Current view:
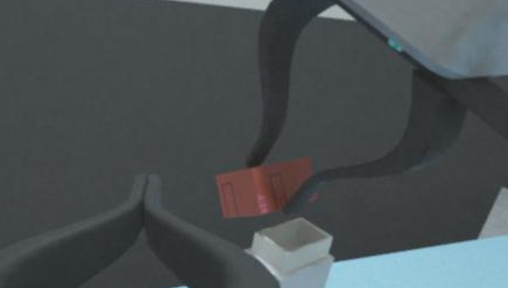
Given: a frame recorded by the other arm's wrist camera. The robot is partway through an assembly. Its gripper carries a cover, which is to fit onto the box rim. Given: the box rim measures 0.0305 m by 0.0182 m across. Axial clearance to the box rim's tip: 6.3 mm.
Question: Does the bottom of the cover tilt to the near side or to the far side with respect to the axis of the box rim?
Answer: Near side

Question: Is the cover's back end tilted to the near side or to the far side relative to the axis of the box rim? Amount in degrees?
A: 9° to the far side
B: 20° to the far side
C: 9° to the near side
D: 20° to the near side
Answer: B

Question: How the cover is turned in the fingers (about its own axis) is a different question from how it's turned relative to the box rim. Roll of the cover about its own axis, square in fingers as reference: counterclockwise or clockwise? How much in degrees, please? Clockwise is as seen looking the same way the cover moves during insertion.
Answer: 0°

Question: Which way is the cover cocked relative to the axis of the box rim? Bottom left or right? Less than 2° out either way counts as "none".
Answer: Right

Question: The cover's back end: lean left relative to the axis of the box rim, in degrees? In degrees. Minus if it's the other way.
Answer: +25

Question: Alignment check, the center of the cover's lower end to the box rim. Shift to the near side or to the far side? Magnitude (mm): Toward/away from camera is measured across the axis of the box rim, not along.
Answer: Near side, 6 mm

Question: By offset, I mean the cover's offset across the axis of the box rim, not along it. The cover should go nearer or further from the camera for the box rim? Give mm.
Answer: Nearer, 6 mm.

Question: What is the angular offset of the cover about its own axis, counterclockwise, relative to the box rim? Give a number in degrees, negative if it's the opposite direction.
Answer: 0

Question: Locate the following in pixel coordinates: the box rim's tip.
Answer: (294, 234)

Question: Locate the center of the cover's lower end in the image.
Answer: (271, 208)

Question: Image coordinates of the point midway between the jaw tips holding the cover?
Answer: (270, 188)

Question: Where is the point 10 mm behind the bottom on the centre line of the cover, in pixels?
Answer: (266, 186)

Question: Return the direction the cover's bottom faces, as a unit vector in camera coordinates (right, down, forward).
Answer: [0.20, 0.98, -0.02]

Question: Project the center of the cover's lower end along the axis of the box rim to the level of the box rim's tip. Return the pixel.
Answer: (268, 220)
